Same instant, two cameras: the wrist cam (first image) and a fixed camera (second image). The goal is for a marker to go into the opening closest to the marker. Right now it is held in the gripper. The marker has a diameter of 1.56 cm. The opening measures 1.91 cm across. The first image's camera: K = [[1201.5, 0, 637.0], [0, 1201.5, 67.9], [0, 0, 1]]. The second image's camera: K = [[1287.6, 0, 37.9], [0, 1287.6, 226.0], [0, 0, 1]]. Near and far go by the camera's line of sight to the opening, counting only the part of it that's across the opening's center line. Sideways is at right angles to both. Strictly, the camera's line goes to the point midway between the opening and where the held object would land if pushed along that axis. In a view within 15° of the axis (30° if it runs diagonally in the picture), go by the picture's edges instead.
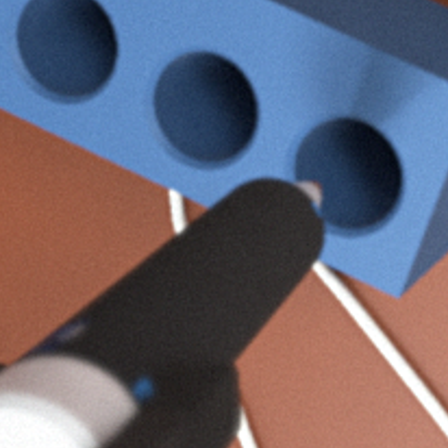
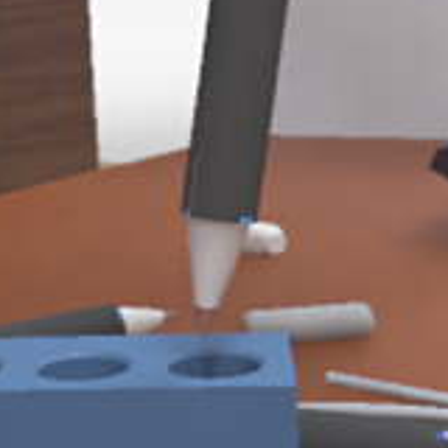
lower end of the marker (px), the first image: (315, 186)
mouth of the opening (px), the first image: (345, 175)
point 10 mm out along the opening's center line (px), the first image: (318, 191)
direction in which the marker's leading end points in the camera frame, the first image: [0.00, -0.16, 0.99]
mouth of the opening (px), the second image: (213, 362)
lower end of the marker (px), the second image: (202, 334)
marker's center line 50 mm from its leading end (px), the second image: (236, 89)
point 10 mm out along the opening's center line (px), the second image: (211, 315)
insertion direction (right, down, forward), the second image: [0.06, 0.98, 0.18]
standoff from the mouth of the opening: 0.63 cm
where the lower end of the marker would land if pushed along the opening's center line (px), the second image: (203, 364)
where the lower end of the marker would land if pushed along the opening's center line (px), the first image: (332, 176)
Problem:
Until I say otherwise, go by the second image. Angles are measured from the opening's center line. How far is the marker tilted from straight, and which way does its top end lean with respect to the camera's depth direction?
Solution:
4 degrees, top end away from the camera
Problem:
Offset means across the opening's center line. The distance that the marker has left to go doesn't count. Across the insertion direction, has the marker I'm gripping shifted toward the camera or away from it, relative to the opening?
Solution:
It has shifted toward the camera.
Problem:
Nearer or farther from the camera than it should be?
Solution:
nearer
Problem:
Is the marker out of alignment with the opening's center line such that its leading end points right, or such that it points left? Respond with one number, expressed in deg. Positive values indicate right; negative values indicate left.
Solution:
-10
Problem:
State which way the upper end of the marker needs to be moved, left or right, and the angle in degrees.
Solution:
Left, 10 degrees
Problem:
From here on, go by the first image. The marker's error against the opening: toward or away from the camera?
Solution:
Away
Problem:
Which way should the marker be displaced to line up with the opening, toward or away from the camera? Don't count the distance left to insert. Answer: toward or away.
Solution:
toward
